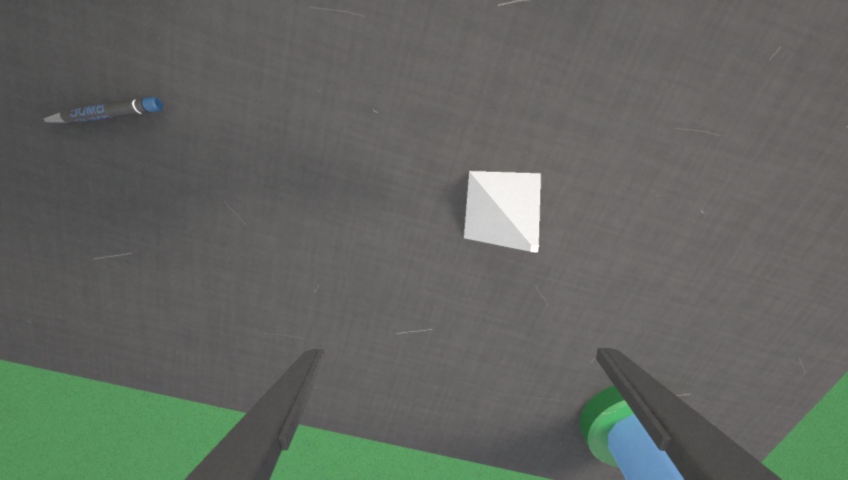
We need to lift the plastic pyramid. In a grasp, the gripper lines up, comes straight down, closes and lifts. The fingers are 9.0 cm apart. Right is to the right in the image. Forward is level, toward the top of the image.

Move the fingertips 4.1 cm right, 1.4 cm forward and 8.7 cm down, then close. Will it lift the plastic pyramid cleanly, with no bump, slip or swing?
Yes

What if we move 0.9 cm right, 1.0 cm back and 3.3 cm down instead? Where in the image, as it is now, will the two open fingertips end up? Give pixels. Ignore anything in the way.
(371, 321) and (577, 320)

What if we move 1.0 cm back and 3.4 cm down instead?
(350, 319) and (554, 318)
